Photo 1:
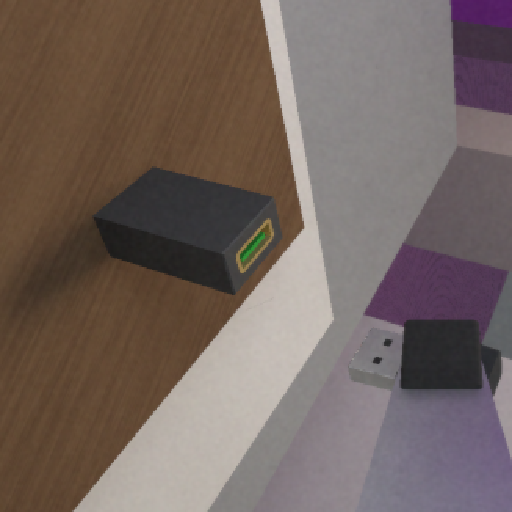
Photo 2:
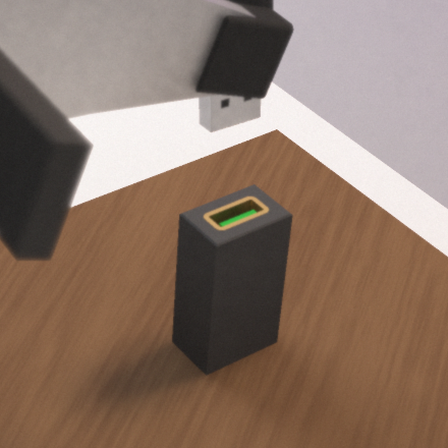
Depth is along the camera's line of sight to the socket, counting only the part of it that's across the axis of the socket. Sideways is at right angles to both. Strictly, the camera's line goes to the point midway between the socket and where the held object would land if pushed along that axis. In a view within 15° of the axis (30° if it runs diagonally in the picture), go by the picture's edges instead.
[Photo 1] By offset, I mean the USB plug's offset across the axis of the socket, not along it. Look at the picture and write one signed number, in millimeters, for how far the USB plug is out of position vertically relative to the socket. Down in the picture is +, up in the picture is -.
+16.3 mm

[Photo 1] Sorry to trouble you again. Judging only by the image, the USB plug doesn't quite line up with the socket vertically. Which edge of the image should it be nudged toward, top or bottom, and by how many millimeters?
Top, 16.3 mm

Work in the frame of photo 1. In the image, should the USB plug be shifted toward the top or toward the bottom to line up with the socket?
Toward the top

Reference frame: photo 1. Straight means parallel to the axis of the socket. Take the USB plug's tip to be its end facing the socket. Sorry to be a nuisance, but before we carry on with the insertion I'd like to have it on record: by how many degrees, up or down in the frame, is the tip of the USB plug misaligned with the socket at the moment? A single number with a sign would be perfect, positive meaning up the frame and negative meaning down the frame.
-3.8°

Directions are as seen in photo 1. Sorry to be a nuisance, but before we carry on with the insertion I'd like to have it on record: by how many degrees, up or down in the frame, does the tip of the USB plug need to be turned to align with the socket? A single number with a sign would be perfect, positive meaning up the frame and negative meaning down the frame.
+3.8°

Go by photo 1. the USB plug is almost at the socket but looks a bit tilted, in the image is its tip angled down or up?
its tip is angled down.

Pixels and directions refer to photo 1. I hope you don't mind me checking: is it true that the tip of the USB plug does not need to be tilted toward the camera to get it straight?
No

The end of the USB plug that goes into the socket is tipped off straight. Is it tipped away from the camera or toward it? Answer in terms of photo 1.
away

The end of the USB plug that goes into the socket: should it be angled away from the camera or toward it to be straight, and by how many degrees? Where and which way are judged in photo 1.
Toward the camera, 4.5°

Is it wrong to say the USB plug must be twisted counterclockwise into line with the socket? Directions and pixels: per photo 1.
No

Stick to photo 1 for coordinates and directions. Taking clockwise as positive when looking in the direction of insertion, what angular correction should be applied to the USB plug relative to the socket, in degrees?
-4.2°
